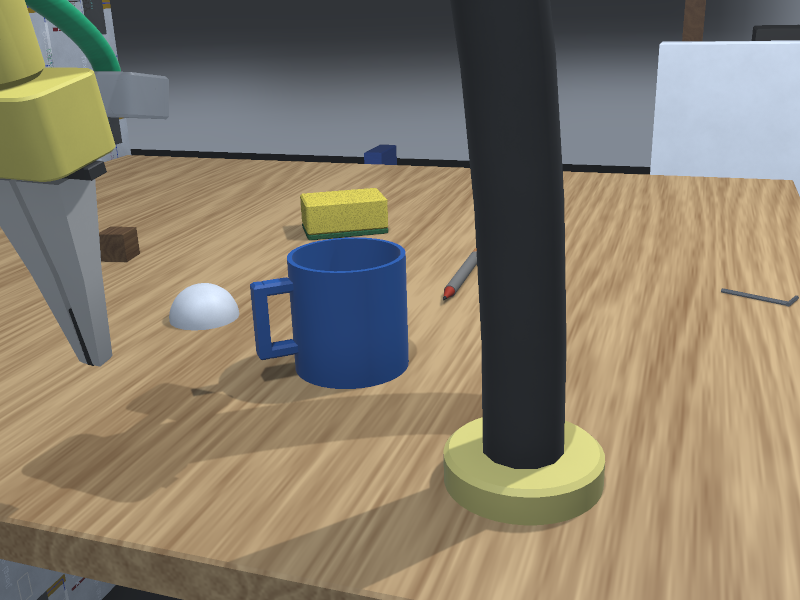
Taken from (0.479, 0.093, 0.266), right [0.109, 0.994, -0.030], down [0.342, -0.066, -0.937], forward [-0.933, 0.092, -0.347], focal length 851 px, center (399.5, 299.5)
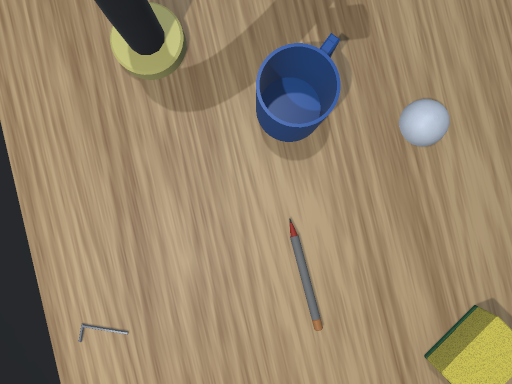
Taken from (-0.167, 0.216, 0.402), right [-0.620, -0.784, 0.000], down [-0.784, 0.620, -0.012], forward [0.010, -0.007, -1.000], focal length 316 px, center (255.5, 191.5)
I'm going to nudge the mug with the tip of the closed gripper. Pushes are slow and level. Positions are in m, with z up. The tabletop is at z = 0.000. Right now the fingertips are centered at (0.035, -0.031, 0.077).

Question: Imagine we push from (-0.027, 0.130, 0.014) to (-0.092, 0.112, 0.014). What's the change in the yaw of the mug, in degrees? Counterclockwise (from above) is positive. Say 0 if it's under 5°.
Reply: 0
